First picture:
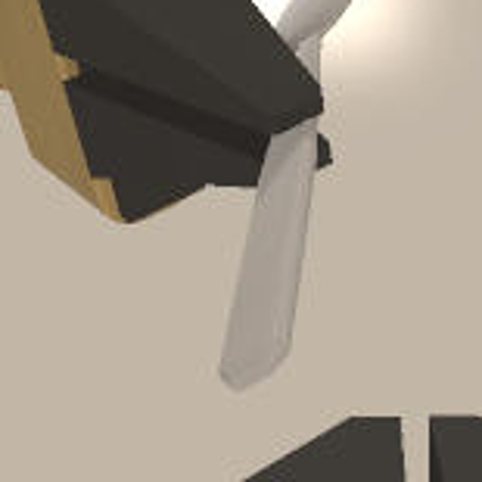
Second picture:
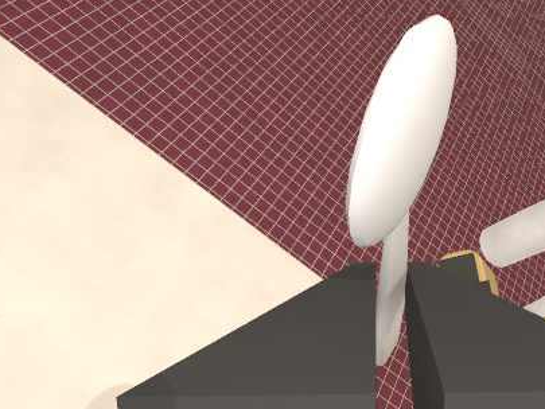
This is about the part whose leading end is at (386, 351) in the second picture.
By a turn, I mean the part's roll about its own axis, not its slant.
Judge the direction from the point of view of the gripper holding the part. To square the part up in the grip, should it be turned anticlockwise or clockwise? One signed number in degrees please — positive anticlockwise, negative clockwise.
31

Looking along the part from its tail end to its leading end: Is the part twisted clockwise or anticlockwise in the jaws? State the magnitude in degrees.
31° clockwise

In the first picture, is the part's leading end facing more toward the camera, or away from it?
toward

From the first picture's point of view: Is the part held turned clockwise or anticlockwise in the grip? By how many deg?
31° anticlockwise

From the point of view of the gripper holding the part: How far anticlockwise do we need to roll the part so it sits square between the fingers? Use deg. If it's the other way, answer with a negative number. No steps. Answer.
31
